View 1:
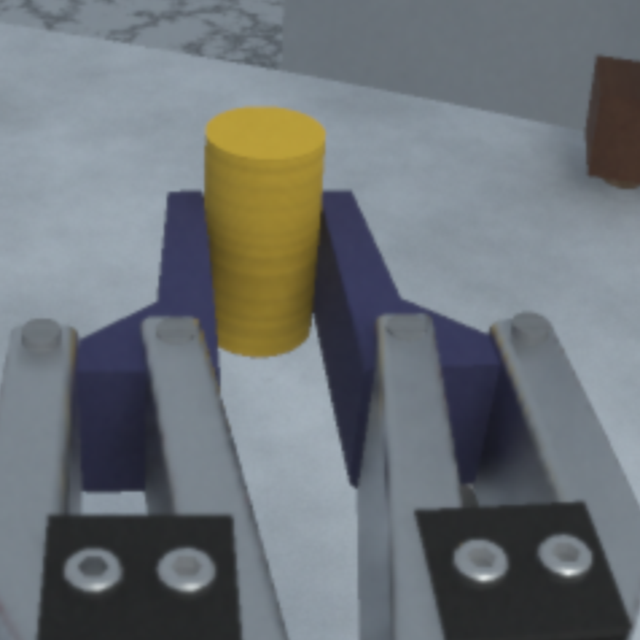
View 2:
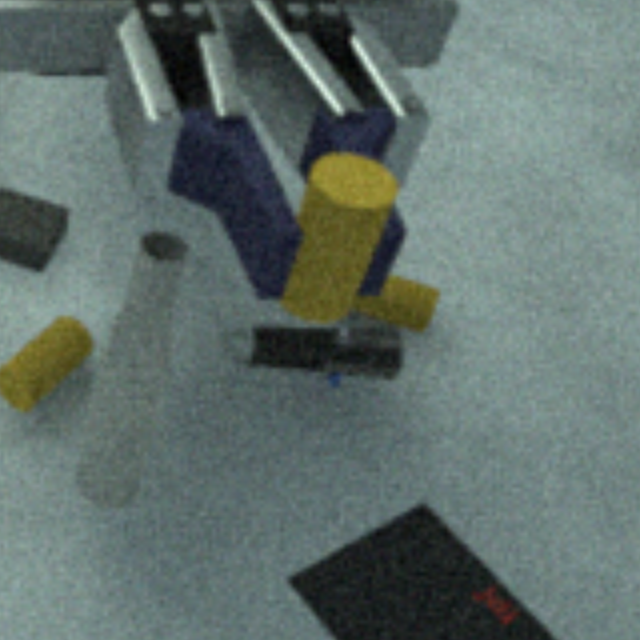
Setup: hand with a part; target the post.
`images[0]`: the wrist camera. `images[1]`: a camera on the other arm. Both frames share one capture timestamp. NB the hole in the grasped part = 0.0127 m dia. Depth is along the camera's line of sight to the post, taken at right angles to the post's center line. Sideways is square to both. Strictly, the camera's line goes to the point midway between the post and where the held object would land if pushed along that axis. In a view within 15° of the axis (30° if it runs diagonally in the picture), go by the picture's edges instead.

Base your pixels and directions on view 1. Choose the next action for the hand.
Shift the part 29.5 mm right and 21.4 mm closer to the camera. Then slide it straight on.
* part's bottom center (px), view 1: (256, 325)
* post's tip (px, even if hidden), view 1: (444, 501)
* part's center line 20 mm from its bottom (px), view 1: (262, 206)
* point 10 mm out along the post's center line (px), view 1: (455, 444)
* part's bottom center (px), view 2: (311, 295)
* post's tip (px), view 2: (162, 246)
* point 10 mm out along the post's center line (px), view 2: (170, 214)
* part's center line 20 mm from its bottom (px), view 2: (337, 224)
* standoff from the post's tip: 10.8 mm
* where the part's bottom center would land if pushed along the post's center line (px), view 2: (297, 329)
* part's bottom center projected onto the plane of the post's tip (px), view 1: (252, 385)
